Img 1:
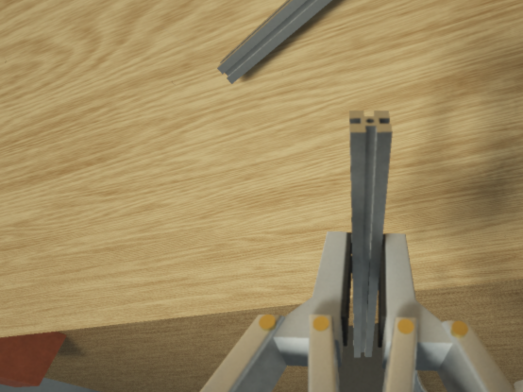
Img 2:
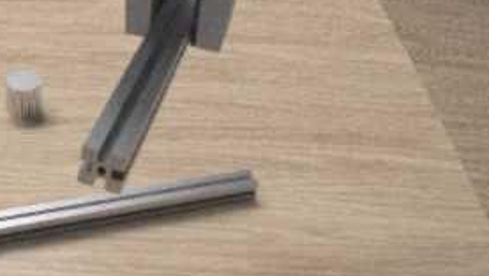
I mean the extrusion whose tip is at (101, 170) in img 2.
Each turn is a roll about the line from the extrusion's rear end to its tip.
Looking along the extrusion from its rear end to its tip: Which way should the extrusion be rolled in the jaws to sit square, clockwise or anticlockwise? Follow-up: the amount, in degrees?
clockwise, 4°

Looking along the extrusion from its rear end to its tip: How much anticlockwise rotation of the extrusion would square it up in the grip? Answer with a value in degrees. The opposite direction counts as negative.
-4

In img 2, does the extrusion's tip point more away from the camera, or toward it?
toward

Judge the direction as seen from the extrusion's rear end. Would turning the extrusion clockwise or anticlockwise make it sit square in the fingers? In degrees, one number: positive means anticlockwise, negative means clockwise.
-4
